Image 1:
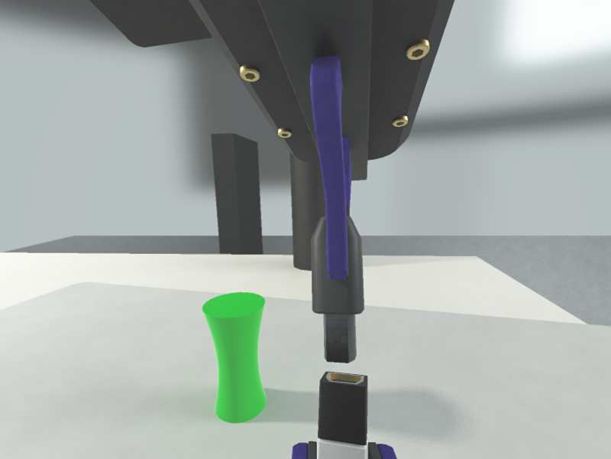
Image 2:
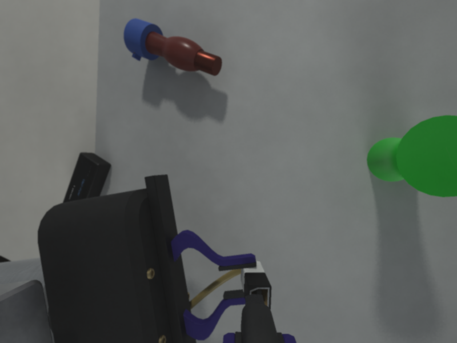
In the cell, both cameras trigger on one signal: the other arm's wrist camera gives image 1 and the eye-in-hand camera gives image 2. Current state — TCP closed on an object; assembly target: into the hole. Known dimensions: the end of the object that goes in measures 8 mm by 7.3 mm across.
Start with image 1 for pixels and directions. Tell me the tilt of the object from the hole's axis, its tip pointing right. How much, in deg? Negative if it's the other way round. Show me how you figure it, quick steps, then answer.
Tip at (339, 358)
20 mm back along its center line: (337, 281)
If it were straight, that would be at (341, 281)
The difference has a component of 3.8 px left
At about 3.7 px/mm, that's 3.8 / 3.7 = 1.0 mm
Its back end leans asin(1.0 / 20) = 3° that way, so its tip points right
=> 3

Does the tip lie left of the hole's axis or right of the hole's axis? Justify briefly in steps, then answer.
Tip at (339, 358), hole at (344, 378)
Gap along the axis ≈ 5.5 mm
Pushed straight in, it lands at (339, 381)
Its miss has a component of 5.2 px left
Scale that way ≈ 3.84 px/mm
Offset = 5.2 / 3.84 = 1.4 mm
=> left

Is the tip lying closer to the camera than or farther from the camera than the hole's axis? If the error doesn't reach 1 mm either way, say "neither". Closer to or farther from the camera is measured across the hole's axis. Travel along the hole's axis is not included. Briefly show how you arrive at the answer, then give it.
Image 1: tip at (339, 358), hole at (344, 378)
Image 2: tip at (253, 302), hole at (259, 297)
Let g be the gap along the axis, d the offset away from image 1's camera, and s the offset to the right in image 1
s ≈ -1.4 mm
In image 1 it looks 4.5 mm out along the axis: 0.97 g + 0.24 d = 4.5
In image 2 it looks -3.2 mm across the axis (right is positive): 0.97 d - 0.25 s = -3.2
Solving: g = 5.5 mm, d = -3.7 mm
=> closer

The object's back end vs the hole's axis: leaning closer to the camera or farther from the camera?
closer
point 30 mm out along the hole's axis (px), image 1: (346, 266)
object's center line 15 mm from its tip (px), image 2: (256, 324)
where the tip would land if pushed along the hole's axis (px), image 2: (251, 295)

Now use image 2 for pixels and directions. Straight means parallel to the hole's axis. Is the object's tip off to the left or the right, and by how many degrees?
The right, 4°

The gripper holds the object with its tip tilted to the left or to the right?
The tip is tilted to the right.

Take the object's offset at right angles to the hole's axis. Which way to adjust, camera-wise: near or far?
Far.

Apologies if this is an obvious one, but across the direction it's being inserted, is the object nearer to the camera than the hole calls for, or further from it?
nearer
